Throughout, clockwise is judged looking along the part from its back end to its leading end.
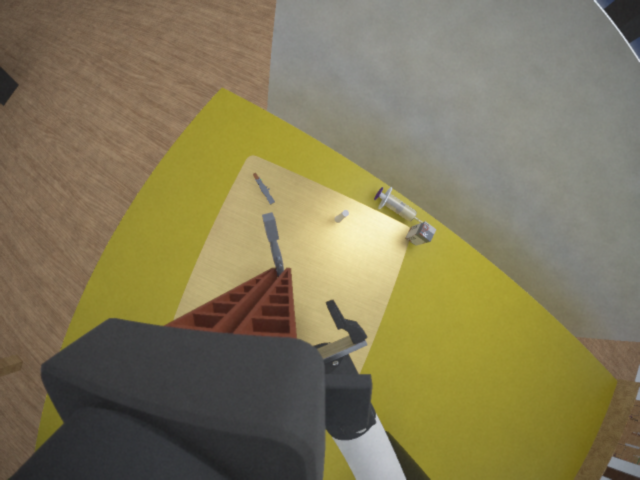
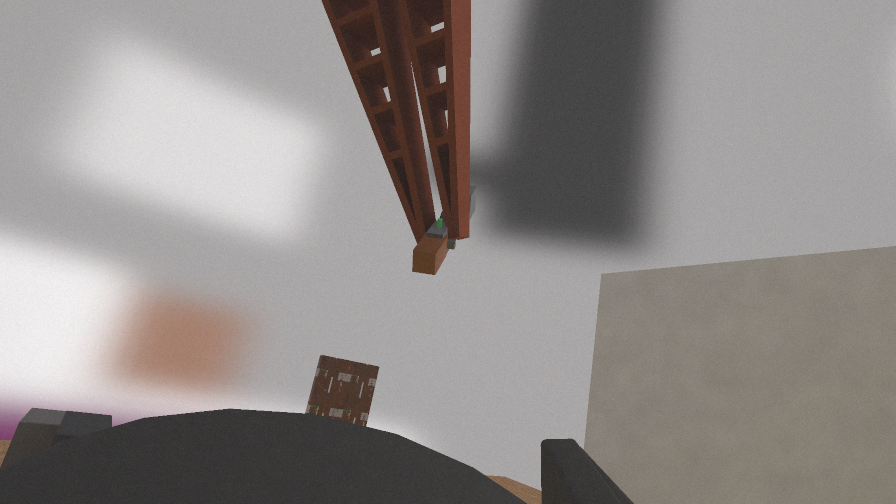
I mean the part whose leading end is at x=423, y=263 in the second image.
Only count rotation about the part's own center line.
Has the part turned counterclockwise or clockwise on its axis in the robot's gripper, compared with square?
Counterclockwise
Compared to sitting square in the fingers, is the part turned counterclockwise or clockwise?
Counterclockwise
